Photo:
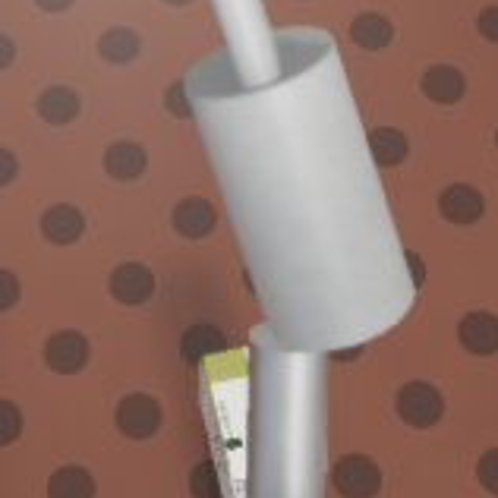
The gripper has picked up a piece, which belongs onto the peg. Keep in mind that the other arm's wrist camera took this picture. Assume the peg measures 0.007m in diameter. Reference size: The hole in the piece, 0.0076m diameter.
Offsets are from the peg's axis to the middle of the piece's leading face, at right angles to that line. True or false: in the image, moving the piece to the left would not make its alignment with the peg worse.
True
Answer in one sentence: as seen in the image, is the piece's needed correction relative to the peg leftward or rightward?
Its needed correction is leftward.
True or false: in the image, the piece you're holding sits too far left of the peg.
False
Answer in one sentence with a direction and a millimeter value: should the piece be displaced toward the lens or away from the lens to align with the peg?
It should be displaced 8.6 mm away from the lens.
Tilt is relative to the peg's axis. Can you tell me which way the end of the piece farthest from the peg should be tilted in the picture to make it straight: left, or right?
Right
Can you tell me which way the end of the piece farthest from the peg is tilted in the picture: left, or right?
Left
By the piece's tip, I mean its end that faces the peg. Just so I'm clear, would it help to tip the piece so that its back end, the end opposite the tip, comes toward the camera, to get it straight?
No
